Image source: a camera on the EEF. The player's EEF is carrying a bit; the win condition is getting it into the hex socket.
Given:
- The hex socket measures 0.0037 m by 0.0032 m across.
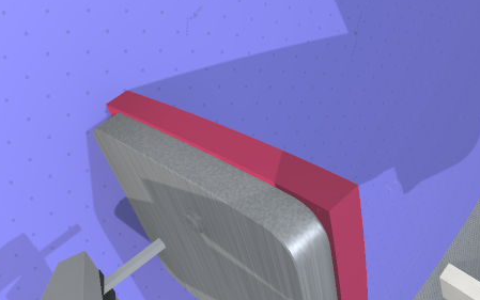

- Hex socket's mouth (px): [190, 224]
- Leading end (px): [162, 242]
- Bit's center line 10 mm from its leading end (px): [128, 268]
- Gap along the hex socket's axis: 9 mm
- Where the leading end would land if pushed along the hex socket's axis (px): [191, 220]
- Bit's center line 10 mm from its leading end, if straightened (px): [128, 268]
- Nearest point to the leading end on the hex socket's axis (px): [162, 246]

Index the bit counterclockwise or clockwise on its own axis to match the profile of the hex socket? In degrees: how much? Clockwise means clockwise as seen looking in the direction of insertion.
Can't tell exactly from this view: somewhere between 42° clockwise and 4° clockwise. I'd look again from closer, or from another side.

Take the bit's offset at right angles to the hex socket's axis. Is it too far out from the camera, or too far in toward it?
Too far in toward the camera, 3 mm.

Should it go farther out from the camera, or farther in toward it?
Farther out from the camera, 3 mm.
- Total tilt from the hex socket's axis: 0°
